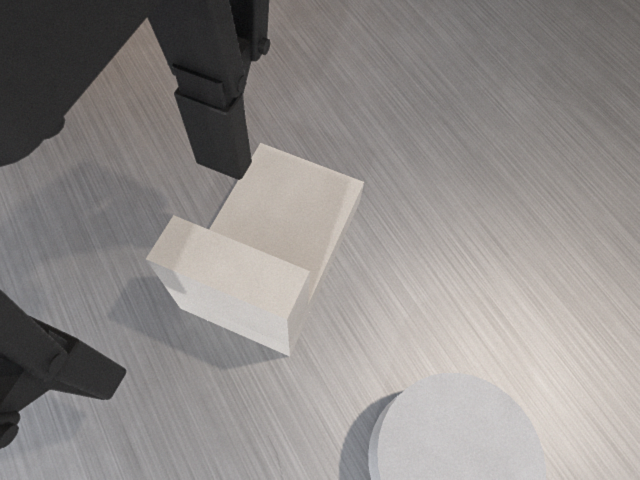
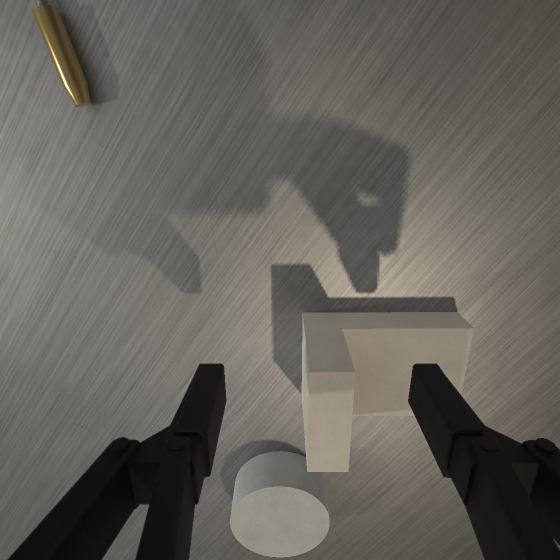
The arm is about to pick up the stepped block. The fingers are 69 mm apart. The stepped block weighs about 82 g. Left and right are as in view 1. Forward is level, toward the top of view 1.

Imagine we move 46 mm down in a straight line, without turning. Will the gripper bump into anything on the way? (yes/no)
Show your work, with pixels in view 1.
Path of the gripper's tip: (165, 256) to (193, 302)
Height above the table: 51 mm to 4 mm
After 34 mm, a finger hits the stepped block at (250, 223).
Answer: yes
